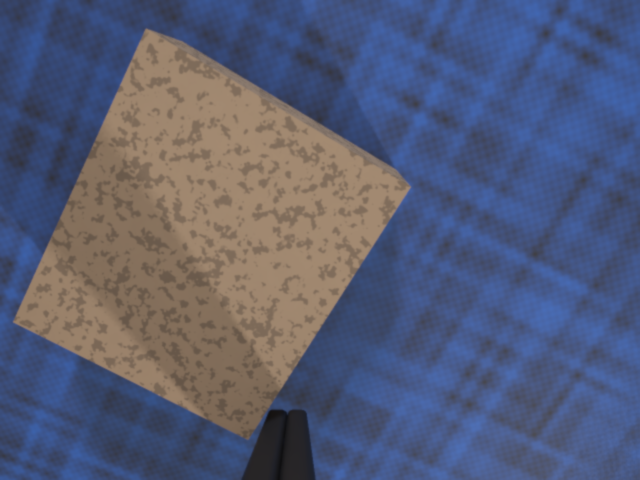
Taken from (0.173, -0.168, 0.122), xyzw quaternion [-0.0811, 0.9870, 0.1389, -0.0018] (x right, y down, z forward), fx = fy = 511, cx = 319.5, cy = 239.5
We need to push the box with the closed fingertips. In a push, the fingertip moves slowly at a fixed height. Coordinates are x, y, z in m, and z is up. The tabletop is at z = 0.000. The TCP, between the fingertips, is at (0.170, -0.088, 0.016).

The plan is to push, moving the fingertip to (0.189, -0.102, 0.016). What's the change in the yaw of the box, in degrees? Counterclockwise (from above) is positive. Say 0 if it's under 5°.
-19

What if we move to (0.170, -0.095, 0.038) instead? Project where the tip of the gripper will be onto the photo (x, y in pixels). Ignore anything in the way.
(284, 474)

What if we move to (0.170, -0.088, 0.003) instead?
(292, 404)

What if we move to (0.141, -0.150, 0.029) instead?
(481, 225)

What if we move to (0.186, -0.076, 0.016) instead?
(218, 465)
